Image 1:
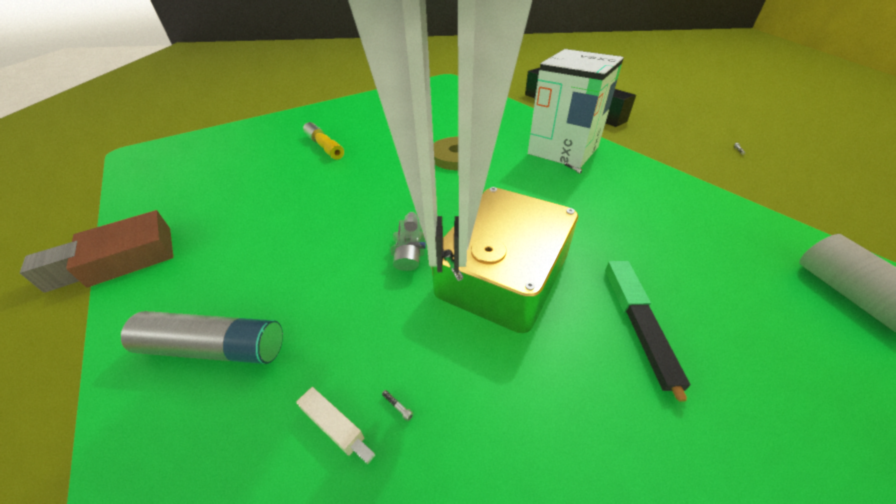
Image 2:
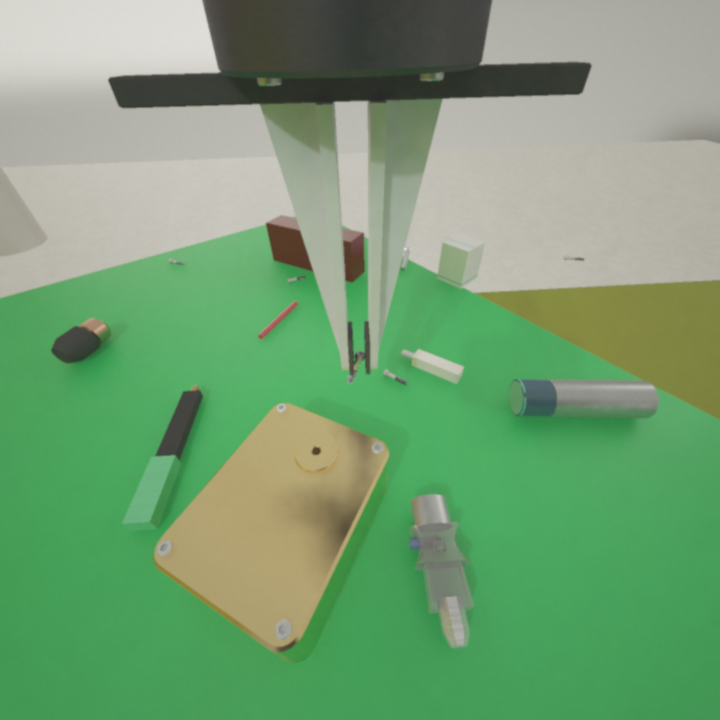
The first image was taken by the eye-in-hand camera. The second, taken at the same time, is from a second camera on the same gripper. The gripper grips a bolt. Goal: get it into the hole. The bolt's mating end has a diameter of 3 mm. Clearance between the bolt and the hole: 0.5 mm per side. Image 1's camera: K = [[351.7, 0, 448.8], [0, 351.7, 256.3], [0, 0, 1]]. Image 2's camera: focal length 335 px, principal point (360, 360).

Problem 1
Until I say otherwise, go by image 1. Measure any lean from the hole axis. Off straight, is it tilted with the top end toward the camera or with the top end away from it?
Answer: Top toward
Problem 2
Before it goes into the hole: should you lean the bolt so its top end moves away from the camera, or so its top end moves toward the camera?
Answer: away
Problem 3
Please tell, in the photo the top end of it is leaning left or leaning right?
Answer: left
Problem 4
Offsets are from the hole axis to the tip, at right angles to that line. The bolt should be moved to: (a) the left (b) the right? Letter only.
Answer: b
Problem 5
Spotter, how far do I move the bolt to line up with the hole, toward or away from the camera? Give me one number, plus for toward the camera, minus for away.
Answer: -30.8 mm
